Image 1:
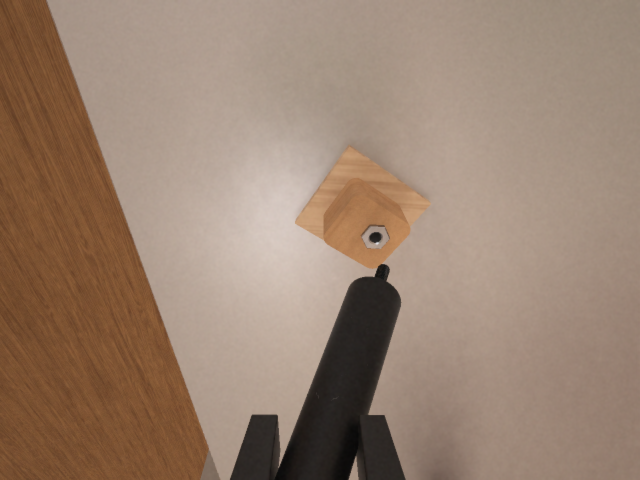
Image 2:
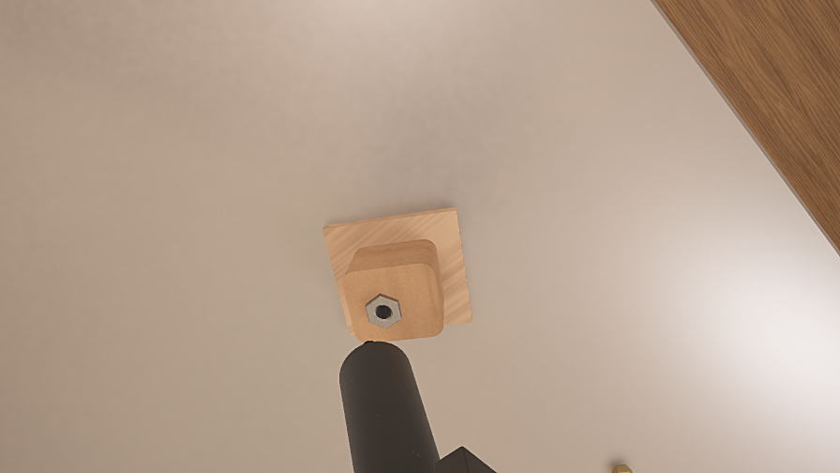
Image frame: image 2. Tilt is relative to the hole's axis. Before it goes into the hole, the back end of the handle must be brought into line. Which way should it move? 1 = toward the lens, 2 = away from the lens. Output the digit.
2
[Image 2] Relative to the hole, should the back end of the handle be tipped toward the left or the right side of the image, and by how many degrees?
Toward the left side, 11 degrees
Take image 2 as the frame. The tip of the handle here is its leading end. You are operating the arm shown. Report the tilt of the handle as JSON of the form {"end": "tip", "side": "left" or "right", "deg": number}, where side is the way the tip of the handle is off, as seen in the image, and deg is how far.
{"end": "tip", "side": "left", "deg": 11}
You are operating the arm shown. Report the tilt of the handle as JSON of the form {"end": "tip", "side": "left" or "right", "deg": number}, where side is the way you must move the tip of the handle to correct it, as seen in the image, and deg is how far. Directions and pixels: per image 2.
{"end": "tip", "side": "right", "deg": 11}
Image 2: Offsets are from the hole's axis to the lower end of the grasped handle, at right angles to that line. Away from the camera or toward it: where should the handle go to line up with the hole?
Away from it
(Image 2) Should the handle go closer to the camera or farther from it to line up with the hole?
Farther
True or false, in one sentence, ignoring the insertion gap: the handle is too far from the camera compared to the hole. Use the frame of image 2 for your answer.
False, it is not too far from the camera.
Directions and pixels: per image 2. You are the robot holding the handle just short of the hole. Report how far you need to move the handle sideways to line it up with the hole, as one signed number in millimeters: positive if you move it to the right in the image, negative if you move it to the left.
+2 mm
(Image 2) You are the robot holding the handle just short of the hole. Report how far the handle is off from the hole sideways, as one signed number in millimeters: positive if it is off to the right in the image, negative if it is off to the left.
-2 mm
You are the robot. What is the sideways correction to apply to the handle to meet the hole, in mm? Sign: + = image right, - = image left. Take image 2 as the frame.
+2 mm
